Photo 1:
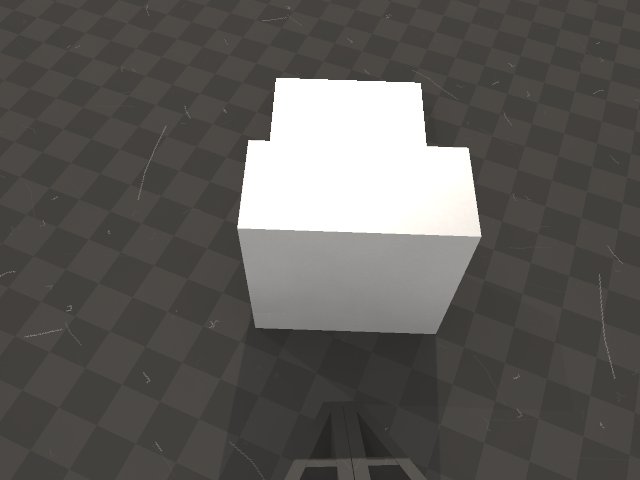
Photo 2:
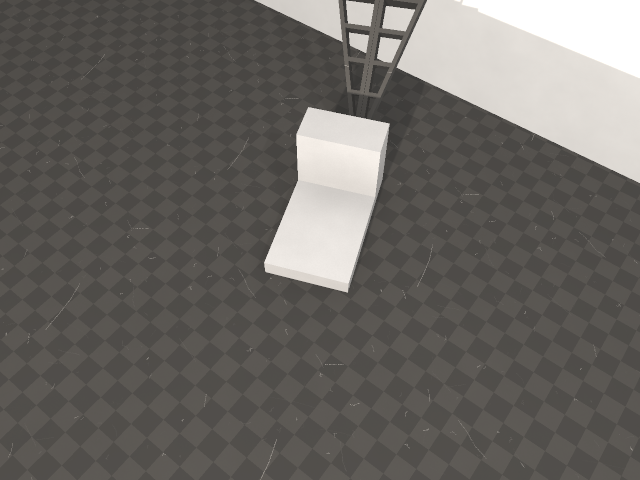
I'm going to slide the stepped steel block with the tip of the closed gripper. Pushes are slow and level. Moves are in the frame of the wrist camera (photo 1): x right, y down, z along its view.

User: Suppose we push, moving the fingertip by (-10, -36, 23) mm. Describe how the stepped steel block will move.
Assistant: It slides, and turns clockwise by about 10° (seen from above).

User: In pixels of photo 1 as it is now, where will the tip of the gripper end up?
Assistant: (307, 287)

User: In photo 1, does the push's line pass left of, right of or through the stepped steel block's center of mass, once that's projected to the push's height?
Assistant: Left of it

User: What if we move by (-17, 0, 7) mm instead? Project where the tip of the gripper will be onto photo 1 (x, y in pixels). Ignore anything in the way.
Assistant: (278, 424)
